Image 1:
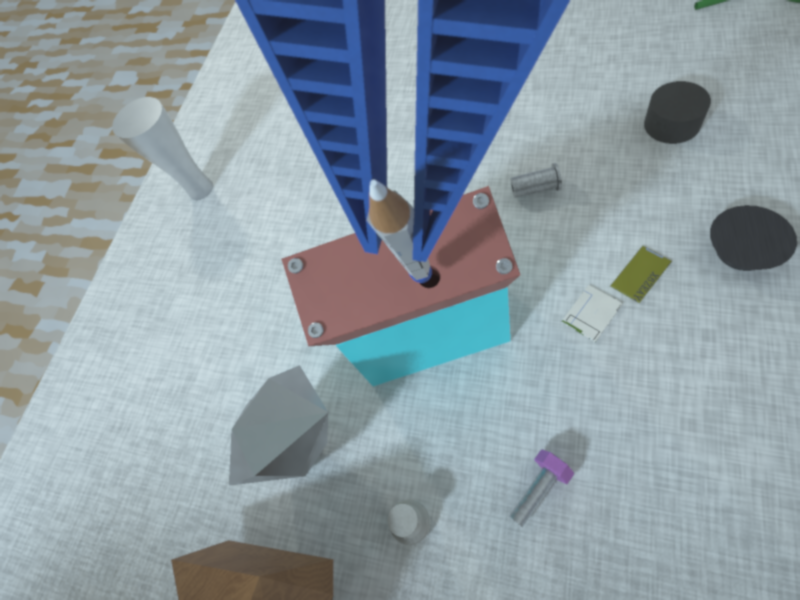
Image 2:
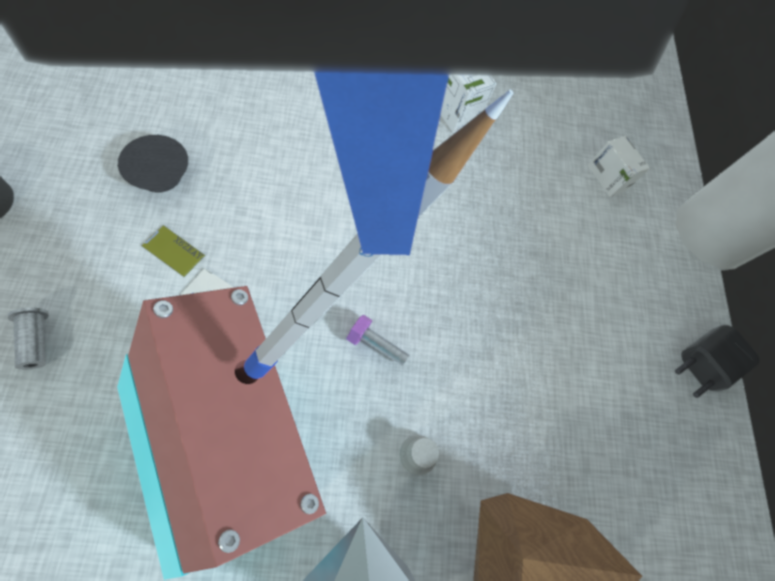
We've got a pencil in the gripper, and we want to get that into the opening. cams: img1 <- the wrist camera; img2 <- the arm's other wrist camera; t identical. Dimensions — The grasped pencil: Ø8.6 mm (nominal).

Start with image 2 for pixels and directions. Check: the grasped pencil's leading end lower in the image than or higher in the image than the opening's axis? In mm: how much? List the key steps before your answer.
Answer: Leading end at [255, 368], opening at [247, 372]
Gap along the axis ≈ 11.8 mm
Pushed straight in, it lands at [246, 378]
Its miss has a component of 6.9 px down in the image
Scale that way ≈ 2.52 px/mm
Offset = 6.9 / 2.52 = 2.7 mm
=> Lower, 2.7 mm

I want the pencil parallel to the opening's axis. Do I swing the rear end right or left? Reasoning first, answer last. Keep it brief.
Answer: Leading end at [255, 368]
50 mm back along its center line: [311, 307]
If it were straight, that would be at [306, 307]
The difference has a component of 5.2 px right
At about 3.41 px/mm, that's 5.2 / 3.41 = 1.5 mm
Its rear end leans asin(1.5 / 50) = 2° that way, so its leading end points left
=> Left

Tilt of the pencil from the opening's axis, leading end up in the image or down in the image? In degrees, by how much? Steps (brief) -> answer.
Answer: Leading end at [255, 368]
50 mm back along its center line: [311, 307]
If it were straight, that would be at [306, 307]
The difference has a component of 1.5 px up in the image
At about 3.05 px/mm, that's 1.5 / 3.05 = 0.5 mm
Its rear end leans asin(0.5 / 50) = 1° that way, so its leading end points down in the image
=> Down, 1°
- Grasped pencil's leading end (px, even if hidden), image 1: [420, 272]
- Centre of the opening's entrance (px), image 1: [428, 276]
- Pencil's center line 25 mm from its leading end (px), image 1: [417, 265]
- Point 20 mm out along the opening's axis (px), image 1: [426, 270]
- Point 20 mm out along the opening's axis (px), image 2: [263, 352]
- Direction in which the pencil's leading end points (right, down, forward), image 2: [-0.52, 0.46, 0.72]
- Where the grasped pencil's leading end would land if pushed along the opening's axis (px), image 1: [422, 275]

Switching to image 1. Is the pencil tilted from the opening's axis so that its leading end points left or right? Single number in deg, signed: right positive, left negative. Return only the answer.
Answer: 0
